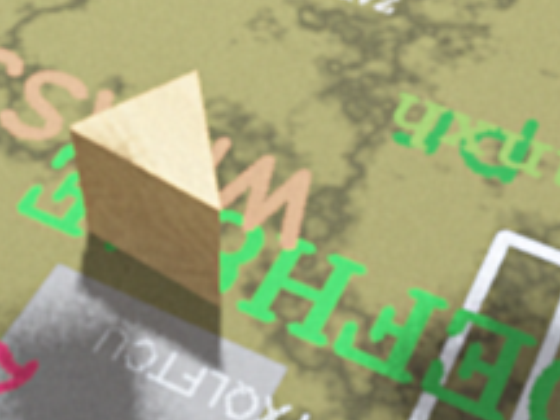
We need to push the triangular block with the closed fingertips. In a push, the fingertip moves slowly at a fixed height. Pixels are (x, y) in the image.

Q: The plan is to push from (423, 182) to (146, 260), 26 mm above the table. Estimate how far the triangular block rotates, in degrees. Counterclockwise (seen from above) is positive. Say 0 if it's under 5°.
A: -48
